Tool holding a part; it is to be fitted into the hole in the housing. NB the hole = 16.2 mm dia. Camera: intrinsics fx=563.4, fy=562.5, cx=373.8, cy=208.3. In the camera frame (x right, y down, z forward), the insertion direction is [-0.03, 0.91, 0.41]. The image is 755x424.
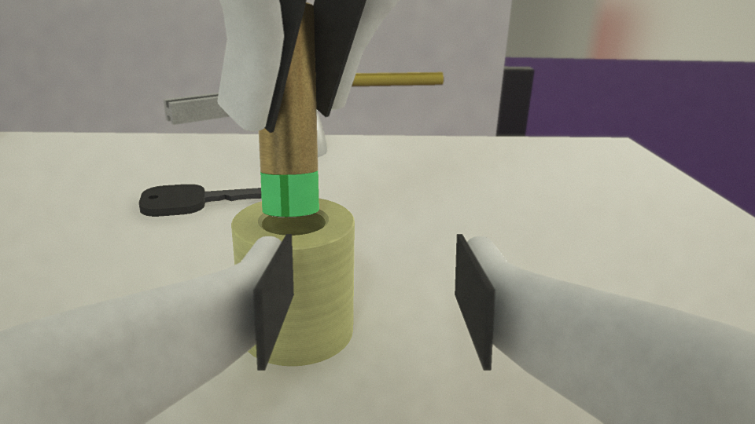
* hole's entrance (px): [293, 219]
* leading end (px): [291, 211]
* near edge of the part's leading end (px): [291, 217]
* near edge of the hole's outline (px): [294, 233]
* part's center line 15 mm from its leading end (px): [288, 152]
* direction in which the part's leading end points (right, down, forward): [0.01, 0.98, 0.21]
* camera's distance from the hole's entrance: 14.6 cm
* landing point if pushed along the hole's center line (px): [291, 220]
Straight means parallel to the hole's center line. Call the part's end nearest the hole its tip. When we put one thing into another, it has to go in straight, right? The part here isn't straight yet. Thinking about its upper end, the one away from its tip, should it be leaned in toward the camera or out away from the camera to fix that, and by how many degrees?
In toward the camera, 12 degrees.
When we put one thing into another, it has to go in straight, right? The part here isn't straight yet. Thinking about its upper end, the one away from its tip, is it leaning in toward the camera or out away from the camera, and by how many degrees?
Out away from the camera, 12 degrees.
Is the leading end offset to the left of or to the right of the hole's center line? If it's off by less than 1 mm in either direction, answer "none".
none
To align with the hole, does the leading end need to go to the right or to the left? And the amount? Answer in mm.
0.6 mm right
